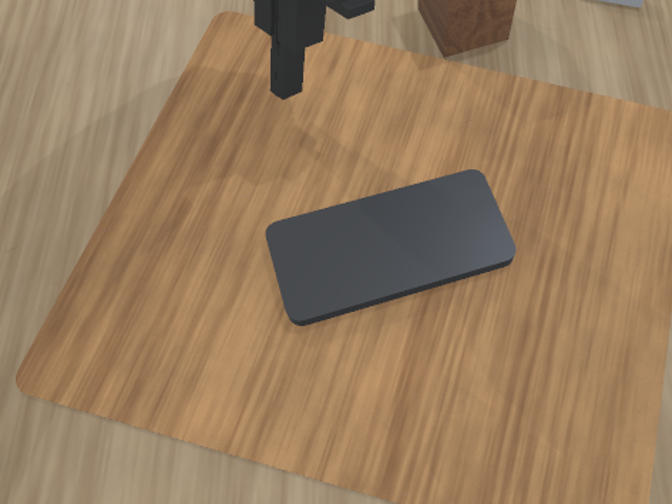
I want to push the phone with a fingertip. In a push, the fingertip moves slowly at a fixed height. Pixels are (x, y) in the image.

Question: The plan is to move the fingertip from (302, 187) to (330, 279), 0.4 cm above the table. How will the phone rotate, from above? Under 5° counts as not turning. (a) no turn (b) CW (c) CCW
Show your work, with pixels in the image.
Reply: In the image, it goes mostly down.
The center of mass is at (390, 244).
The push's line passes left of the center of mass.
Pushing down, left of the center of mass, turns it counterclockwise.
Answer: c
